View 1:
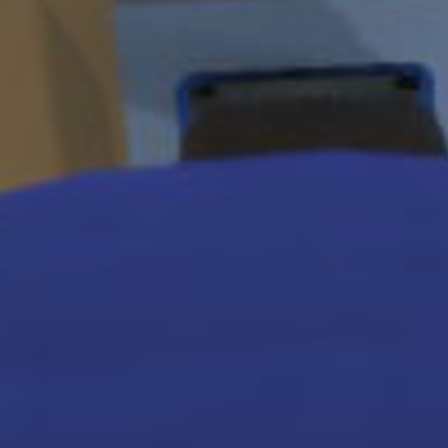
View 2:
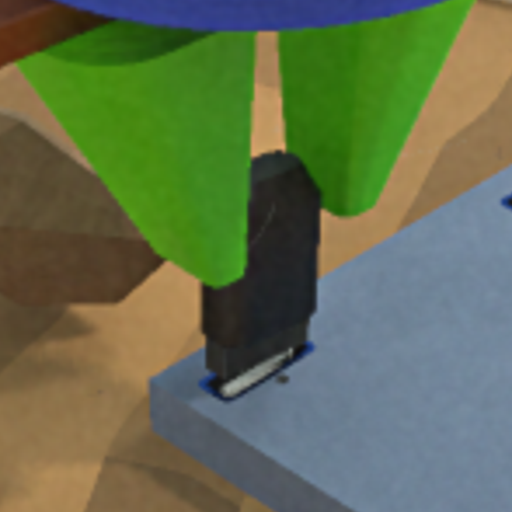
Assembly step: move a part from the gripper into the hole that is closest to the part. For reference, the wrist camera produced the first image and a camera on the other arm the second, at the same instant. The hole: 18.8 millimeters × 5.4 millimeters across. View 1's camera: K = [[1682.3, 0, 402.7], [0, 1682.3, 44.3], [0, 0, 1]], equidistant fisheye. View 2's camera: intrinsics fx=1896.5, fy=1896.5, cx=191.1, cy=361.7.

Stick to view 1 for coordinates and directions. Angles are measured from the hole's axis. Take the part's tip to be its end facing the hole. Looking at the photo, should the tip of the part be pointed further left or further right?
It should be pointed further right.

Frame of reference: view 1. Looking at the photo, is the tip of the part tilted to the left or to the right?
To the left.

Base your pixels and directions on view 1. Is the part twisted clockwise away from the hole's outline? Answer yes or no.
Yes
